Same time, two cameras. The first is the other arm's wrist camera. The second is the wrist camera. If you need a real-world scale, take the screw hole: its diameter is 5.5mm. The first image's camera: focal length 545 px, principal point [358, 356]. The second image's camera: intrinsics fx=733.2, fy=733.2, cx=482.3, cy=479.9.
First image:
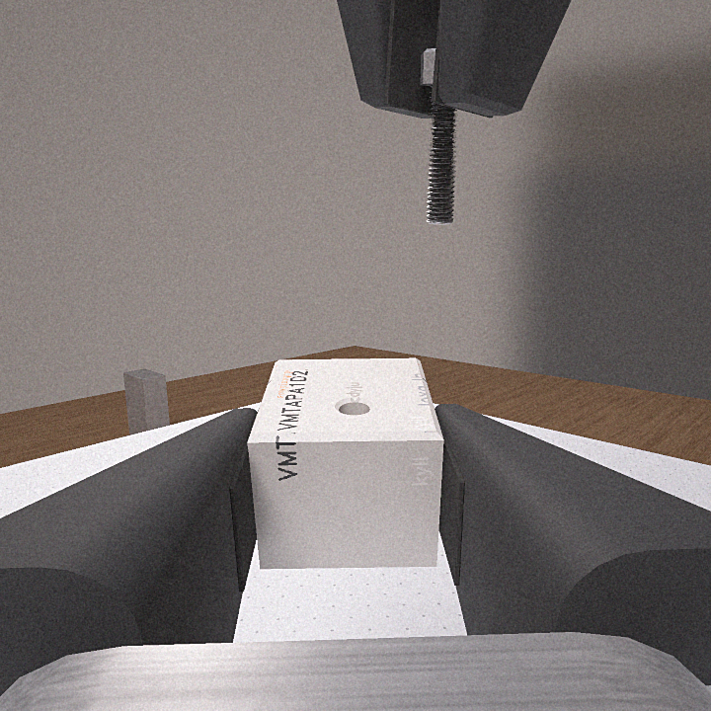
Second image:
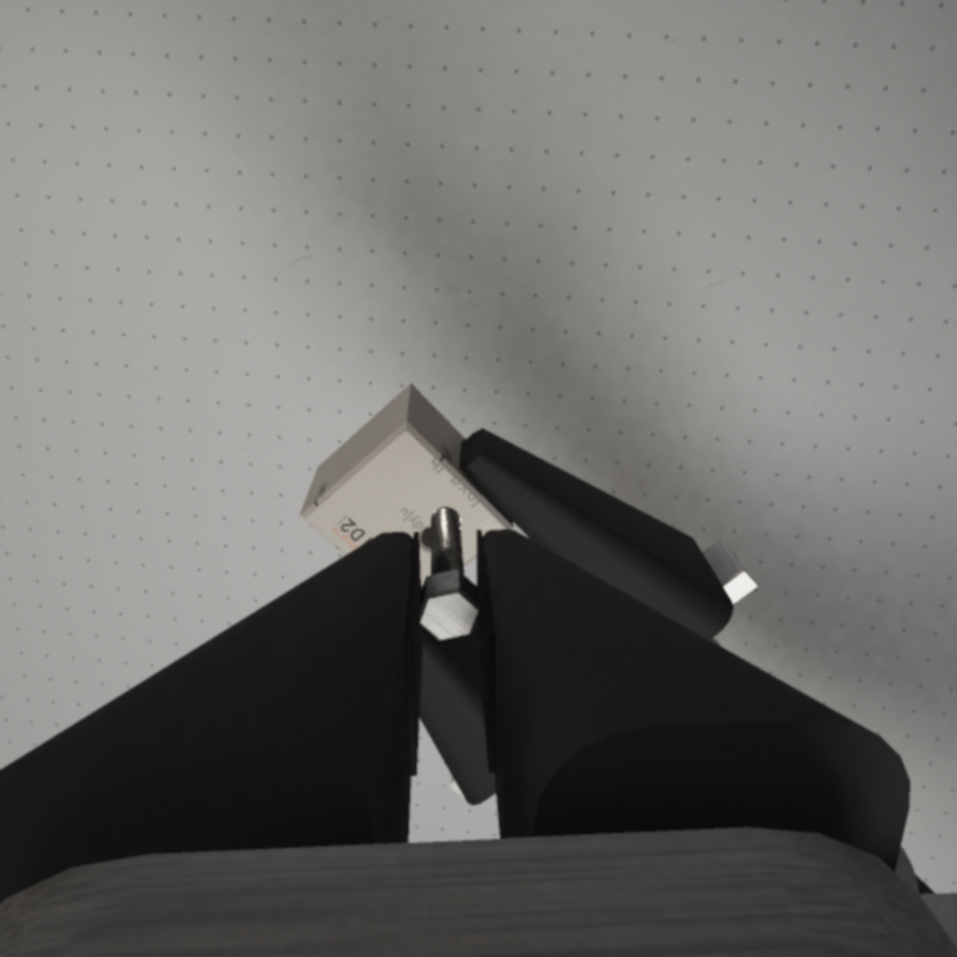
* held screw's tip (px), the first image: [439, 222]
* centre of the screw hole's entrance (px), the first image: [354, 405]
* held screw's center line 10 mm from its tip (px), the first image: [442, 162]
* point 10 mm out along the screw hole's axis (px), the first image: [353, 352]
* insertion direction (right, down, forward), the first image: [0.01, 0.93, 0.37]
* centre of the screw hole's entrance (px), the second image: [433, 539]
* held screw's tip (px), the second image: [445, 518]
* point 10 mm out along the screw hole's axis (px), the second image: [432, 563]
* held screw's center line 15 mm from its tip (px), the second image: [447, 568]
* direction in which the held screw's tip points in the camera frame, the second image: [-0.06, -0.44, 0.90]
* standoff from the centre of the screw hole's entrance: 2.9 cm
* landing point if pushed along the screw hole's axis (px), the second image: [444, 451]
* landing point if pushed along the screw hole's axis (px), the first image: [432, 374]
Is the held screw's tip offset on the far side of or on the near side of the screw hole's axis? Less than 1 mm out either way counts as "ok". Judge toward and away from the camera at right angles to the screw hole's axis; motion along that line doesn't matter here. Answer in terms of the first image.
far side
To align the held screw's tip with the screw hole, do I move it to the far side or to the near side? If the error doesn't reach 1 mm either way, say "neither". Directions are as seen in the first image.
near side
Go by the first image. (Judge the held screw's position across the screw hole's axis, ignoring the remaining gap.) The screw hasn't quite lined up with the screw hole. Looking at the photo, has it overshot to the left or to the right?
It has overshot to the right.
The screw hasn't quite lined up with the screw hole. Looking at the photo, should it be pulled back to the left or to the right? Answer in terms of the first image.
It should be pulled back to the left.
